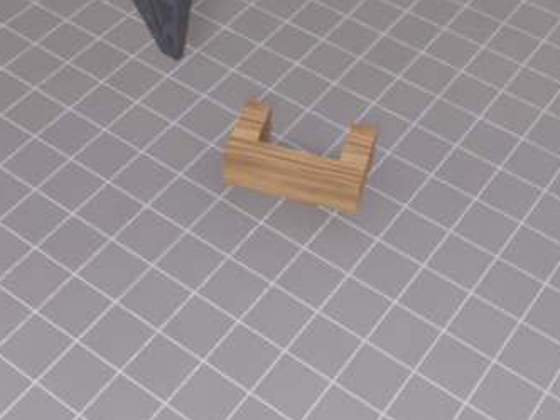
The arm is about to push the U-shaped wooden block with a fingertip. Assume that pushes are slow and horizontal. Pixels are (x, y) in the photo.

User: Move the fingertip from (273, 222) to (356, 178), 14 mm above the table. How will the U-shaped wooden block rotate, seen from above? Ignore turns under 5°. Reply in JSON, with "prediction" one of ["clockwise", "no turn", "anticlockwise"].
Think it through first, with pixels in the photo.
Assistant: In the photo, it goes mostly right.
The center of mass is at (298, 162).
The push's line passes below the center of mass.
Pushing right, below the center of mass, turns it counterclockwise.
Answer: {"prediction": "anticlockwise"}
